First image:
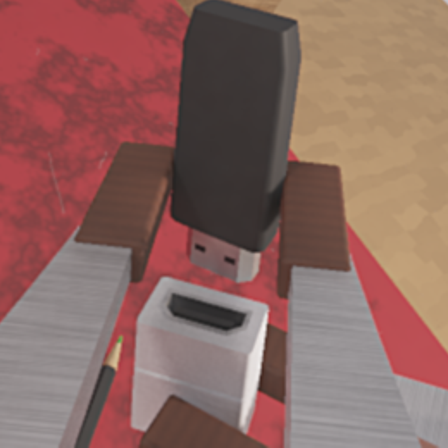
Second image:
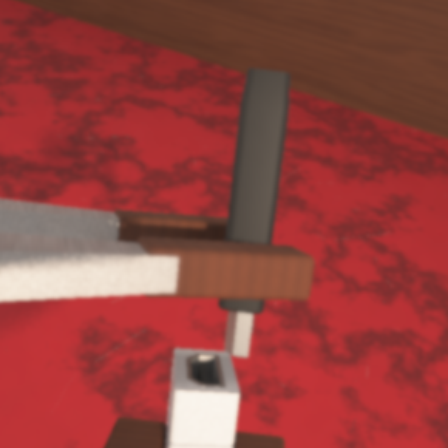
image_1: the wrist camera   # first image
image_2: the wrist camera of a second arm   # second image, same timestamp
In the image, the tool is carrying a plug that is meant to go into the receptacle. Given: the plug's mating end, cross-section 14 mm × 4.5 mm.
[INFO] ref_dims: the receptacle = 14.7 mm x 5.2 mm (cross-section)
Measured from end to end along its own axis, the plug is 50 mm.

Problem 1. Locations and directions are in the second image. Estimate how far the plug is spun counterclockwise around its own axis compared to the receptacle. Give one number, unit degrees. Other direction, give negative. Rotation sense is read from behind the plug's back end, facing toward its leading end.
-10

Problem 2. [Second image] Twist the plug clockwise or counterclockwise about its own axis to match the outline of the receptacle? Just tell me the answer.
Counterclockwise

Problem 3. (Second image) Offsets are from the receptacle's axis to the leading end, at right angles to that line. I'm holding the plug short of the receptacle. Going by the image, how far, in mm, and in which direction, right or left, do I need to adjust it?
5.9 mm, left

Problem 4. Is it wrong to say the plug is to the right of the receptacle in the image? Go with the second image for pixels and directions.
No

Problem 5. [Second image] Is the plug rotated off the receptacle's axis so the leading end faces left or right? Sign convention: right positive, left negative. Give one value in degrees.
0

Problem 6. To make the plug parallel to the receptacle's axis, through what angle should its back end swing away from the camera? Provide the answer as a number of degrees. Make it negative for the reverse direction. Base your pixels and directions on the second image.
0
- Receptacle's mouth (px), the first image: (204, 313)
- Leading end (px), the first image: (218, 265)
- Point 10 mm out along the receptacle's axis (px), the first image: (209, 267)
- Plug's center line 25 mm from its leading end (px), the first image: (231, 148)
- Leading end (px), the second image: (237, 344)
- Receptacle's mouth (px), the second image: (204, 369)
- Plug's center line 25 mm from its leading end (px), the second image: (253, 216)
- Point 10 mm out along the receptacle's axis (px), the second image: (209, 320)
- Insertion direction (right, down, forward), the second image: [-0.12, 0.97, 0.19]
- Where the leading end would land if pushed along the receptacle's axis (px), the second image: (234, 371)
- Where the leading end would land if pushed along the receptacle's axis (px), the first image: (216, 290)
